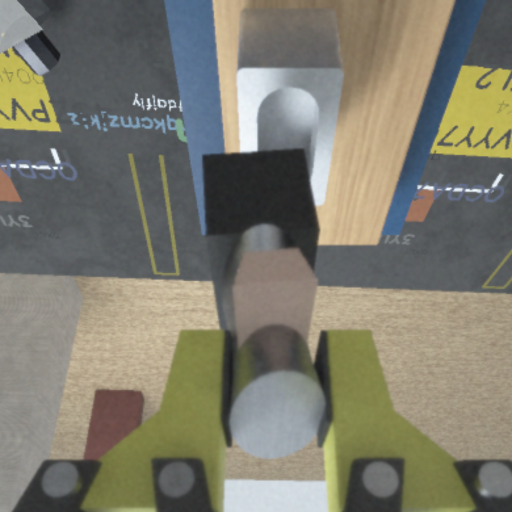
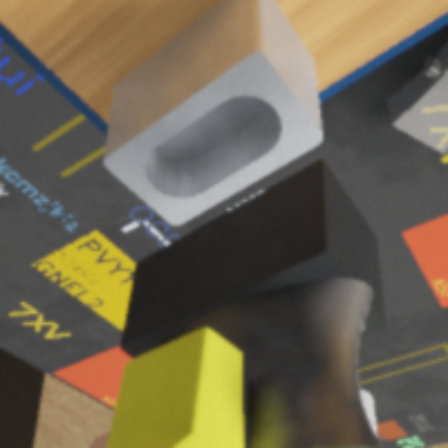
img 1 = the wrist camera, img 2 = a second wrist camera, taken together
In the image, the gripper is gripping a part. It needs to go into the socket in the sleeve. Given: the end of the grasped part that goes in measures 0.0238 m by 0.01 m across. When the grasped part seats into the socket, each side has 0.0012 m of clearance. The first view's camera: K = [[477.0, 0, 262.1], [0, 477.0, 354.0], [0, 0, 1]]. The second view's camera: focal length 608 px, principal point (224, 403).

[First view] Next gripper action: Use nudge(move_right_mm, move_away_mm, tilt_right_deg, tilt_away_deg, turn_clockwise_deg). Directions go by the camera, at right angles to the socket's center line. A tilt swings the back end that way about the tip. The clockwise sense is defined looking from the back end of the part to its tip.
nudge(7.6, -3.1, -5, 0, 0)
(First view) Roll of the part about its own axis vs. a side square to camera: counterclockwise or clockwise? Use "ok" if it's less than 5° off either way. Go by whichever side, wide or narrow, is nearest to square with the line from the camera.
ok
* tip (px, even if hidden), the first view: (250, 190)
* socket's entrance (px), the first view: (286, 146)
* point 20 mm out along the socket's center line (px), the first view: (289, 217)
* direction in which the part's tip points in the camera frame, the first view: [-0.09, -0.88, 0.47]
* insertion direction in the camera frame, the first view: [0.00, -0.88, 0.47]
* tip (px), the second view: (253, 209)
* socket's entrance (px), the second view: (210, 151)
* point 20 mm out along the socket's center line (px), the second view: (209, 240)
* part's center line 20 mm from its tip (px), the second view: (249, 299)
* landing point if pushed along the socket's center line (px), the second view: (251, 170)
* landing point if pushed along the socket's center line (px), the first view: (251, 159)
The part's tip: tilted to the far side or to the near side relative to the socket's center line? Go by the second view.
far side
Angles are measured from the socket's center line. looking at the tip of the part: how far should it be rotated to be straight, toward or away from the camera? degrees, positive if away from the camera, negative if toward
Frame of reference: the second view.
-4°
